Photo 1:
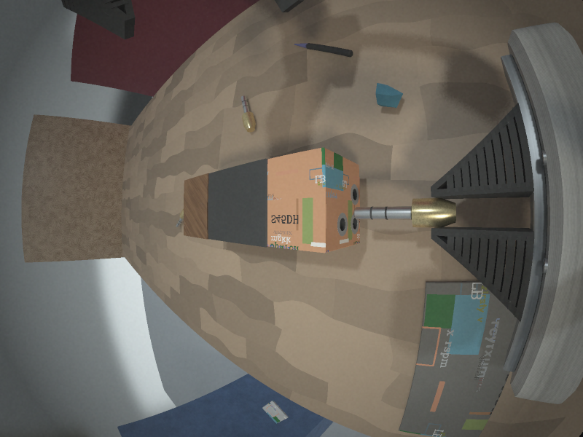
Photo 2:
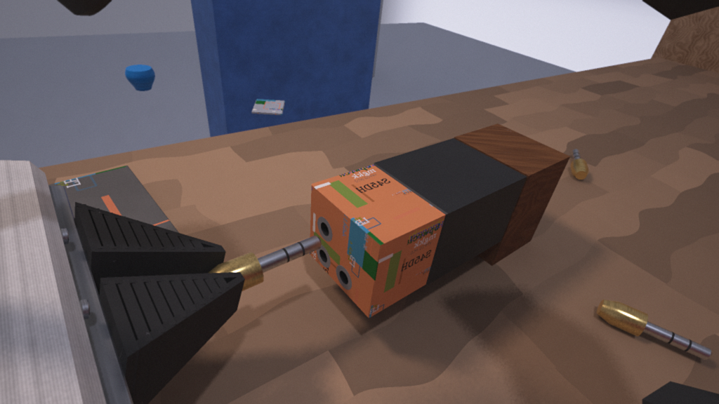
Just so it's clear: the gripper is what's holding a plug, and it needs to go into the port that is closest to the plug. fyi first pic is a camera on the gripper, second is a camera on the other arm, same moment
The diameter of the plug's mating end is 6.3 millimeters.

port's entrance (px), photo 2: (324, 229)
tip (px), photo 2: (318, 241)
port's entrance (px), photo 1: (342, 224)
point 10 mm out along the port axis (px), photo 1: (360, 224)
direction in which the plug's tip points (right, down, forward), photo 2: [0.78, -0.30, 0.54]
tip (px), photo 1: (355, 213)
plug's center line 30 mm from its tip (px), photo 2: (256, 267)
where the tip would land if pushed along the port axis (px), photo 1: (342, 213)
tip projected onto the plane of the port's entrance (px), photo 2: (331, 235)
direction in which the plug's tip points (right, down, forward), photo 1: [-0.77, 0.00, 0.64]
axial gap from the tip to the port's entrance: 7.2 mm
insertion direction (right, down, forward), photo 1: [-0.77, 0.00, 0.64]
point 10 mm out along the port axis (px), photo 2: (306, 236)
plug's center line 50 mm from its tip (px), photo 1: (455, 212)

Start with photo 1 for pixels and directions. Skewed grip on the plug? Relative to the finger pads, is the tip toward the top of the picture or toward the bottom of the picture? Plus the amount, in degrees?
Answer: 0.0 degrees

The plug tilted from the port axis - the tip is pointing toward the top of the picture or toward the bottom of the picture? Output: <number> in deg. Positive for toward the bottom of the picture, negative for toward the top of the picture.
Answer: 0.0

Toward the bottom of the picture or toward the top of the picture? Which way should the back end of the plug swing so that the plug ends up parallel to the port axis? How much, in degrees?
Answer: 0.0 degrees
